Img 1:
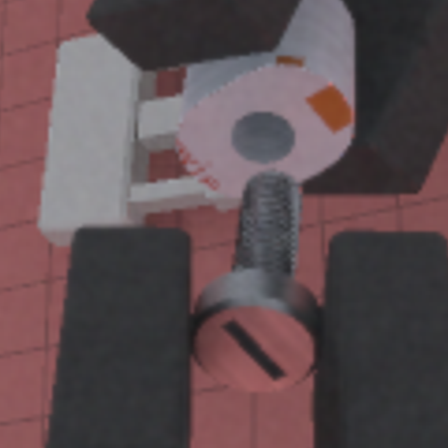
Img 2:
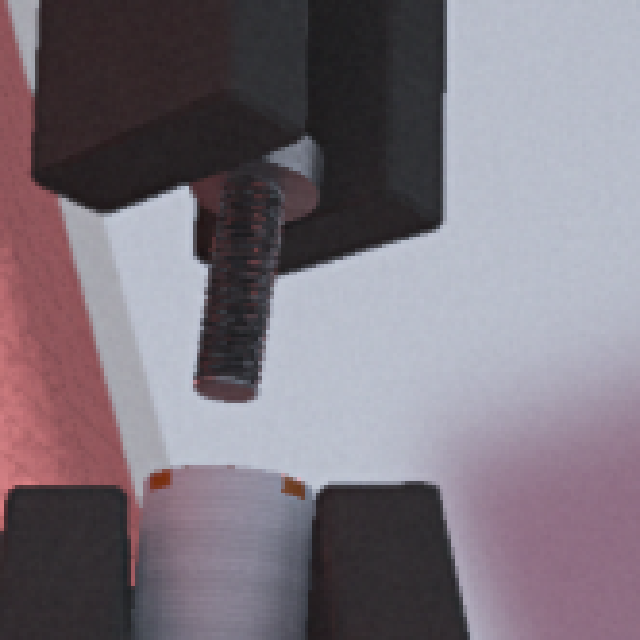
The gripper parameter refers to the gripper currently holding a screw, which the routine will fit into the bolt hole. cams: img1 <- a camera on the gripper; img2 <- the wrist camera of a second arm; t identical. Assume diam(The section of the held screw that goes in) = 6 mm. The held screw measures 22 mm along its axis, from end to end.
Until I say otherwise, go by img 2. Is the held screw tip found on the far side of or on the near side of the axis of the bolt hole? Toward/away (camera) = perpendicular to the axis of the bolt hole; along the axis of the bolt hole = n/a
Near side
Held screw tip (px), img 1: [273, 193]
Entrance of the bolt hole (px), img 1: [262, 137]
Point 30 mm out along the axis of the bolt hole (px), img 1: [244, 354]
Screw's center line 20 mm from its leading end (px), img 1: [256, 334]
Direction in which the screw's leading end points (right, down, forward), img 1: [0.10, -0.71, 0.70]
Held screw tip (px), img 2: [225, 392]
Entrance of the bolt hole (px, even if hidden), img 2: [227, 498]
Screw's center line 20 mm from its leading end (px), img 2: [256, 171]
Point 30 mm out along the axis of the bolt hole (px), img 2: [251, 167]
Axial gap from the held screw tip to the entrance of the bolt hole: 8.8 mm
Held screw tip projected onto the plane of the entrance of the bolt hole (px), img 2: [217, 493]
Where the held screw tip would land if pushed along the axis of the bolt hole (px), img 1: [277, 137]
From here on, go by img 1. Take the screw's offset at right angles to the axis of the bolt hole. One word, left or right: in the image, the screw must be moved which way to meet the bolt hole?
left
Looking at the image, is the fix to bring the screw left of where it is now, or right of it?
The fix is to bring it left.
